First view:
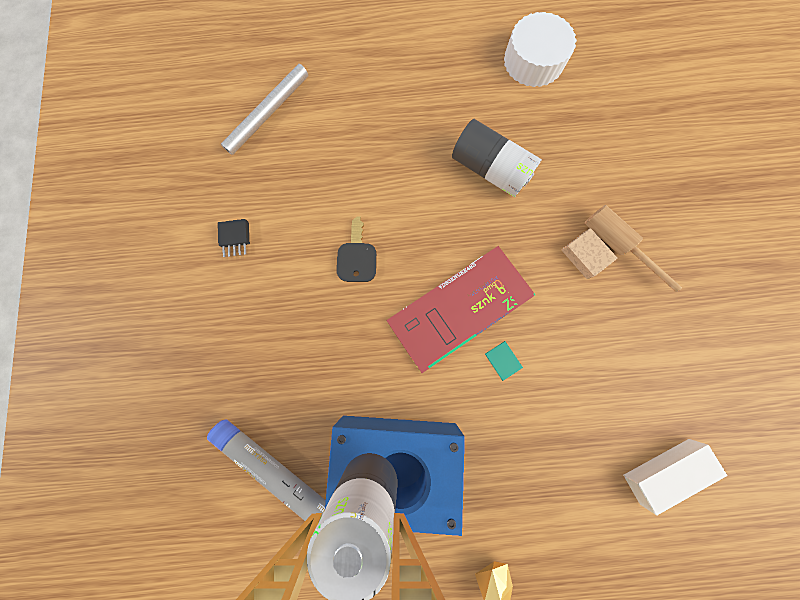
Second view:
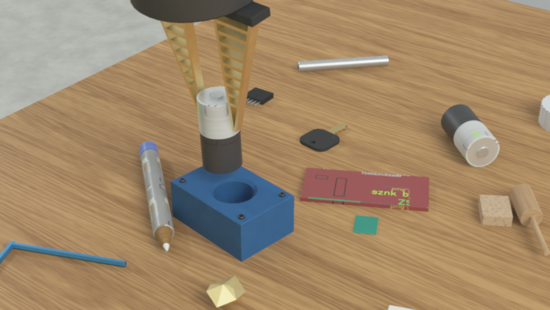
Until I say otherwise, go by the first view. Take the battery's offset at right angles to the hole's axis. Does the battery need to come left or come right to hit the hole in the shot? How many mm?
Right, 15 mm

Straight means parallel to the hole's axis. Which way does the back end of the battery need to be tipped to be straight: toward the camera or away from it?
The back end needs to be tipped toward the camera.

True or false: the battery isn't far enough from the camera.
True

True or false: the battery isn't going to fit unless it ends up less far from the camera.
False

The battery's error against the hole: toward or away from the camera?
Toward
